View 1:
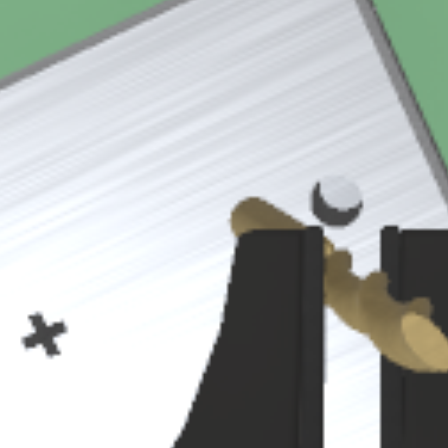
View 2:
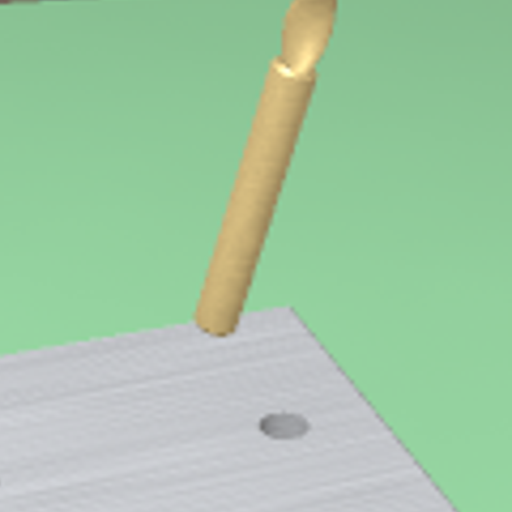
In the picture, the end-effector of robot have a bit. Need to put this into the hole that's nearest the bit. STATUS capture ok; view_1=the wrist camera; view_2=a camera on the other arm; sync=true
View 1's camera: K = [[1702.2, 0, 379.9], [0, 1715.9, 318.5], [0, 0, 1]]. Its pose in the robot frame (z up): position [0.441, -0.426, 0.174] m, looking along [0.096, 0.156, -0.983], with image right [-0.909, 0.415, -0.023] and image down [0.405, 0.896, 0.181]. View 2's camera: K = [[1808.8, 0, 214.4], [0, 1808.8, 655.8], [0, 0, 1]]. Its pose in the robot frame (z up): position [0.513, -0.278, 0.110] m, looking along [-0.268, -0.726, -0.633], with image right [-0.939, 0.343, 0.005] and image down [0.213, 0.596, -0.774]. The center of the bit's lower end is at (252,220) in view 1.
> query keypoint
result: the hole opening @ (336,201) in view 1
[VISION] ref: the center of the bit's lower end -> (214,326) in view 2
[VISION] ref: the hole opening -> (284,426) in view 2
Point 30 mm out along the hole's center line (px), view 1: (317,247)
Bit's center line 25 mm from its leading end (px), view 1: (310,260)
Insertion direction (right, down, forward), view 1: [0.02, -0.18, 0.98]
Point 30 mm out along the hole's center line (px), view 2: (294,122)
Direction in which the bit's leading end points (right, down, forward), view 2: [-0.27, 0.74, 0.62]
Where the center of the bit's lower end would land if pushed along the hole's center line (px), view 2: (213,425)
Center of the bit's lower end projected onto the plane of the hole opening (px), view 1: (263,205)
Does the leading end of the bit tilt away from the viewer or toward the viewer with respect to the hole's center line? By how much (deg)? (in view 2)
1° away
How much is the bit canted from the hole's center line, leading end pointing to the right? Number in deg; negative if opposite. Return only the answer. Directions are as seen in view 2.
-15
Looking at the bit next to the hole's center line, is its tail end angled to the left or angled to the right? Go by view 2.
Right
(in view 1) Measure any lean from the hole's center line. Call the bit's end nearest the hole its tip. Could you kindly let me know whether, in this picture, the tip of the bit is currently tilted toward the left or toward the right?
The tip is tilted toward the left.
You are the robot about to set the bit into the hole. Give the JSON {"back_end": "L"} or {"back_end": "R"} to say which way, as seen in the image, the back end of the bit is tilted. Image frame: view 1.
{"back_end": "R"}
